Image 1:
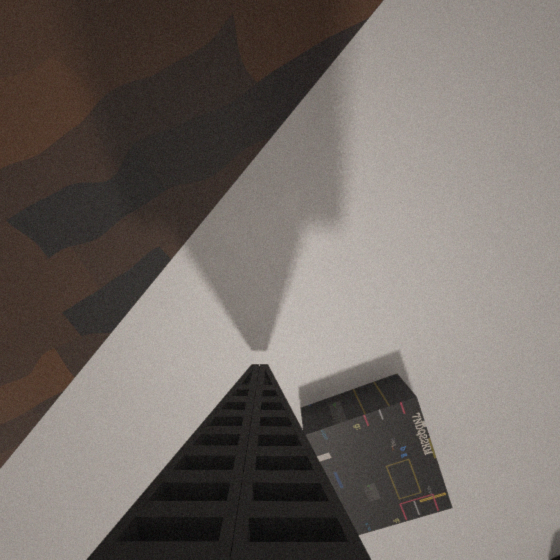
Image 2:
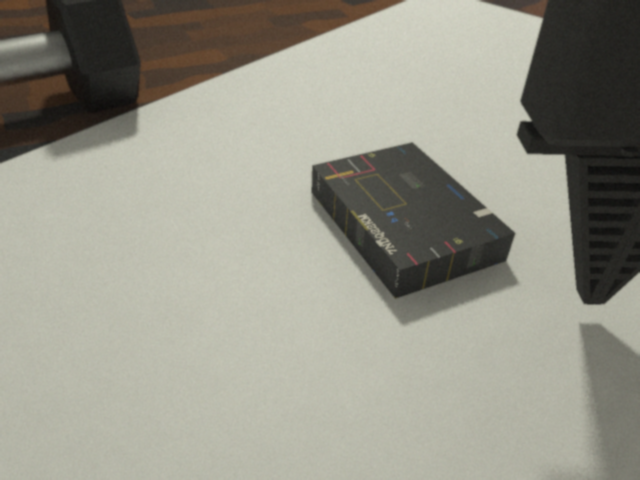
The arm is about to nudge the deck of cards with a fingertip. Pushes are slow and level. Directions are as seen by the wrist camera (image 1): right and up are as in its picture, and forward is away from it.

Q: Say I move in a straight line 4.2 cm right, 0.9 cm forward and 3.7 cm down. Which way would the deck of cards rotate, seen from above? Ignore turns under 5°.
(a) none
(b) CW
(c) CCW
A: a
